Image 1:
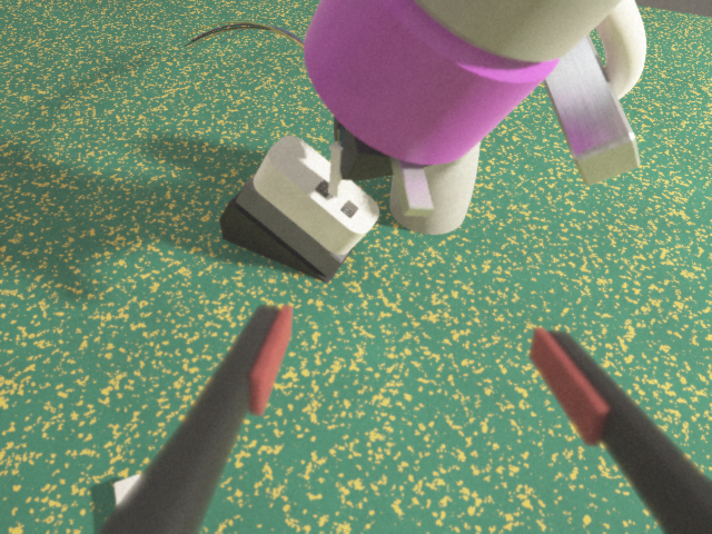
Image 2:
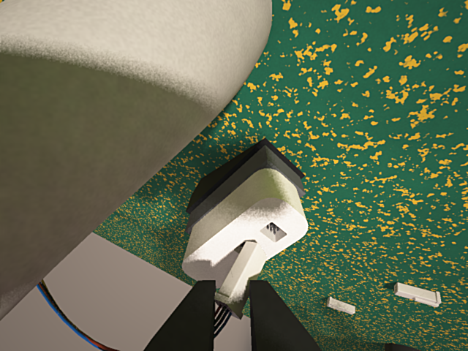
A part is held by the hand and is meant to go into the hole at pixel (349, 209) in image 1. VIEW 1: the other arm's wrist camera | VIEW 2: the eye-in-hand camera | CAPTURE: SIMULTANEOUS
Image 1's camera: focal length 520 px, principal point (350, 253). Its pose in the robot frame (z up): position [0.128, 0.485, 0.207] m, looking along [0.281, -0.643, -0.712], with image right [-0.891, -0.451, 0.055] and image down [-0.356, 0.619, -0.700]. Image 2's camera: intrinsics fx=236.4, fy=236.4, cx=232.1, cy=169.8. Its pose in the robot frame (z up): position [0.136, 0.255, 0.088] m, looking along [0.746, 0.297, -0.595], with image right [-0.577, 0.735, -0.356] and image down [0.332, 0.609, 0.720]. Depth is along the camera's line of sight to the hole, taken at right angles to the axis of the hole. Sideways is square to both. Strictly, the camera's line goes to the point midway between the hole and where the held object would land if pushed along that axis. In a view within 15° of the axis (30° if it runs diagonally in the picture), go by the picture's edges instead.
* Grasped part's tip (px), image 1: (339, 192)
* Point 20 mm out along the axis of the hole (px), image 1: (369, 185)
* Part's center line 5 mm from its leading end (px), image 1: (339, 183)
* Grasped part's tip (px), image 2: (257, 248)
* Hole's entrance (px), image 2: (273, 232)
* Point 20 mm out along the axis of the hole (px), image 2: (279, 276)
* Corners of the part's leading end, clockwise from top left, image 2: (245, 240), (258, 242), (268, 256), (255, 254)
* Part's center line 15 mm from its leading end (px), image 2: (239, 282)
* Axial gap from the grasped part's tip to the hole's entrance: 3.2 mm
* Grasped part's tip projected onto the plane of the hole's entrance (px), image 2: (256, 242)
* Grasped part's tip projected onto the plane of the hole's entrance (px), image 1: (336, 196)
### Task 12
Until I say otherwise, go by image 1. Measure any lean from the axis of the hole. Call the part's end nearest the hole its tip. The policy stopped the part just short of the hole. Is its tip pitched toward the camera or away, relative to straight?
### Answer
Its tip is pitched toward the camera.
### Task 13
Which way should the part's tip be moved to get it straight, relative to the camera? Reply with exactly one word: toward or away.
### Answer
away
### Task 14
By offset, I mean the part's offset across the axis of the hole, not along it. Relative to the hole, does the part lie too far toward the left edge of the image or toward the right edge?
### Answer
It lies too far toward the left edge.
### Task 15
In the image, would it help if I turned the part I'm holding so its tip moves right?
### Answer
No
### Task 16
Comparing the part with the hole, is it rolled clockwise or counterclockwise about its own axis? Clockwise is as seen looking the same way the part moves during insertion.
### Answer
Clockwise
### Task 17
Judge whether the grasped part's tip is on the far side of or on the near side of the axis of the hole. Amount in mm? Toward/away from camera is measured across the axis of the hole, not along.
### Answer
0.7 mm to the far side
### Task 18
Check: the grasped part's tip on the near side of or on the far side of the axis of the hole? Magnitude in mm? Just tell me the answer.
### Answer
0.7 mm to the far side
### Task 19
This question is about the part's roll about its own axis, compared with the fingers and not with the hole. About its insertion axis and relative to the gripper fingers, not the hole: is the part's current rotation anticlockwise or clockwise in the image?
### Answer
anticlockwise
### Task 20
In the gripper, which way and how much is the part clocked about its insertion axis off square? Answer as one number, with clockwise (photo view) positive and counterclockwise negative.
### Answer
-33°
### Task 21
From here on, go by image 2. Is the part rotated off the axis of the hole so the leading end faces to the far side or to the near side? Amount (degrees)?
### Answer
13° to the near side
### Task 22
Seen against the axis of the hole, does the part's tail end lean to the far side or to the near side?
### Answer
Far side
